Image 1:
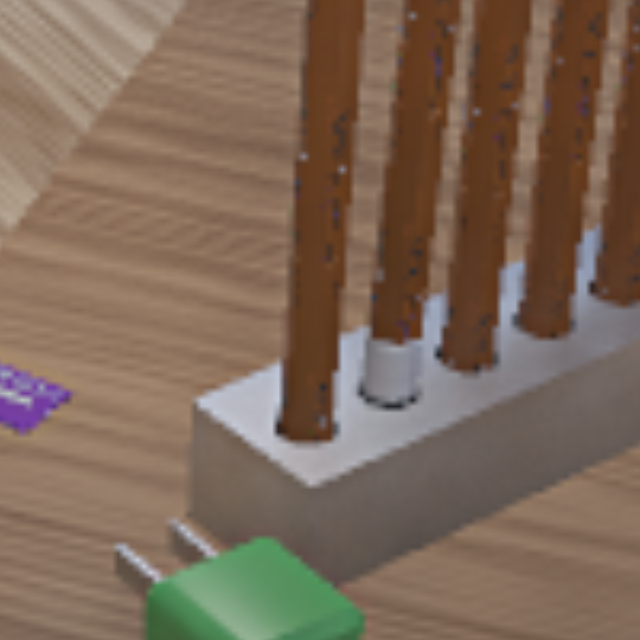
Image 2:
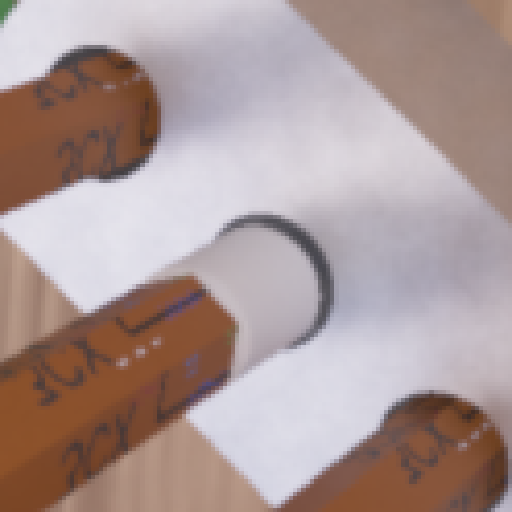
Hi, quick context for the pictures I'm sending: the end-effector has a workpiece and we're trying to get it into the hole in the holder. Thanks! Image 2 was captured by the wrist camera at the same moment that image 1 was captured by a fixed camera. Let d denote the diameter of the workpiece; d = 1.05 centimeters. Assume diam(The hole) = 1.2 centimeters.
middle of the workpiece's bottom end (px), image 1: [387, 390]
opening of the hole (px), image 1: [387, 391]
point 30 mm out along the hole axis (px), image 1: [399, 253]
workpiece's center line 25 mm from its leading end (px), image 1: [400, 277]
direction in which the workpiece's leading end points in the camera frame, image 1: [-0.07, 0.76, 0.65]
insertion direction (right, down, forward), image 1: [-0.05, 0.77, 0.64]
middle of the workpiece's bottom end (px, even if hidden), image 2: [266, 283]
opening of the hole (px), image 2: [267, 283]
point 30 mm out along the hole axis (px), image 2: [67, 399]
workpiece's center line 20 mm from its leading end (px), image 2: [137, 362]
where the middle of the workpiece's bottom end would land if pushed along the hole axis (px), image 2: [267, 282]
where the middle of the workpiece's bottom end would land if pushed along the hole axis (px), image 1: [387, 391]

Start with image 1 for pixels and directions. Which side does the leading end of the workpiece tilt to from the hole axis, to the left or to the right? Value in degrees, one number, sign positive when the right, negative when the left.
-1

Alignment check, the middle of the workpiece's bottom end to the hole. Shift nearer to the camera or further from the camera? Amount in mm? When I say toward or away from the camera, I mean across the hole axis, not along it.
0.0 mm

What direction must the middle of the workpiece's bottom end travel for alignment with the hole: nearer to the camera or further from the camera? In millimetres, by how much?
0.0 mm
